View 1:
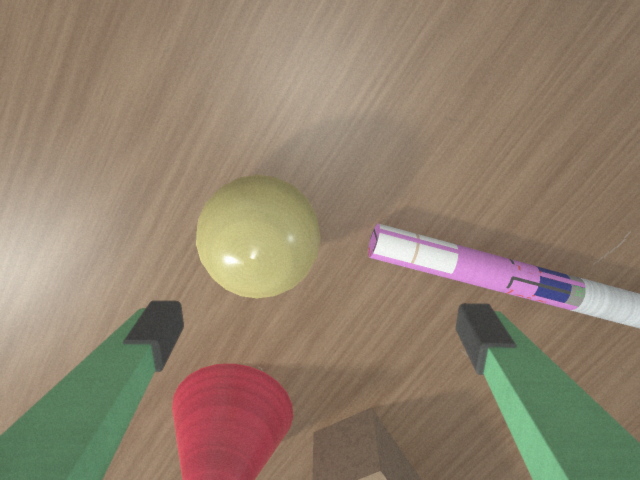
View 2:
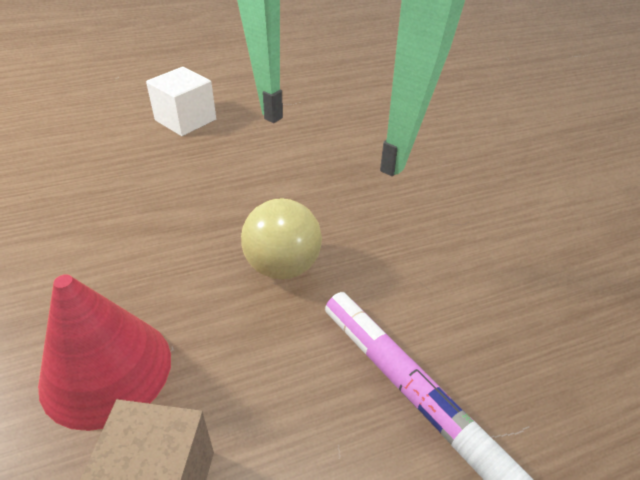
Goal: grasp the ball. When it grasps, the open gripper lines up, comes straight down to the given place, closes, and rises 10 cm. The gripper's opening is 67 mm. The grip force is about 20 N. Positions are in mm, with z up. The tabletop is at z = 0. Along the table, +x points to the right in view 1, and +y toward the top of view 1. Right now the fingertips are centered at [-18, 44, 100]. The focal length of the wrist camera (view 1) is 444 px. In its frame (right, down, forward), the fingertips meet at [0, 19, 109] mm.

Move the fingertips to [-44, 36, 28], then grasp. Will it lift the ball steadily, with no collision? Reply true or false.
true
